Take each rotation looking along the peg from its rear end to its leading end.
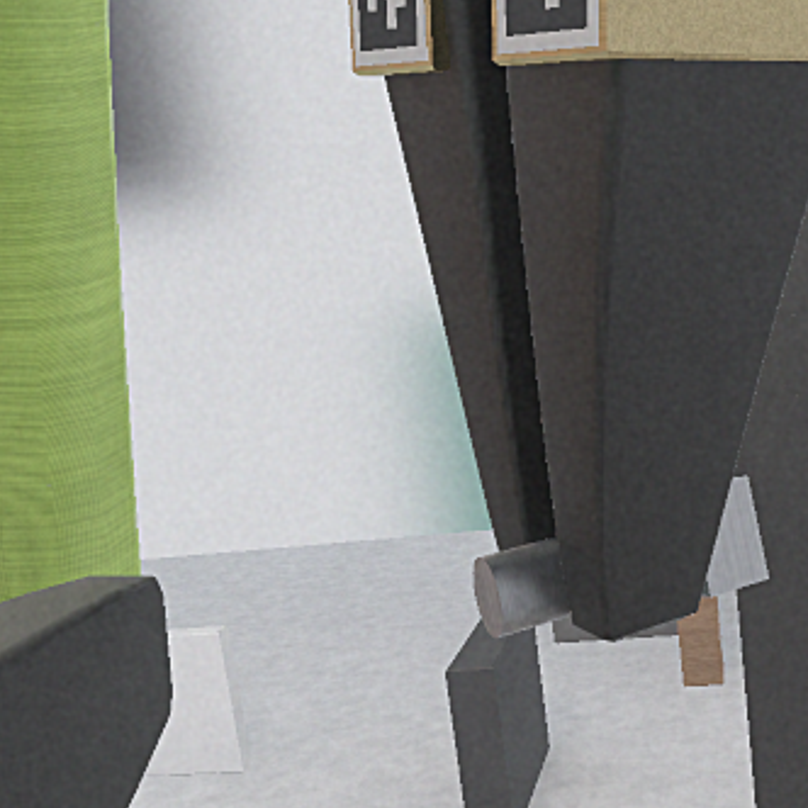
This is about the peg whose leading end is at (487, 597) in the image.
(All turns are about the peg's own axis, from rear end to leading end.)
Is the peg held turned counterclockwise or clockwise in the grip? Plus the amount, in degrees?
clockwise, 19°
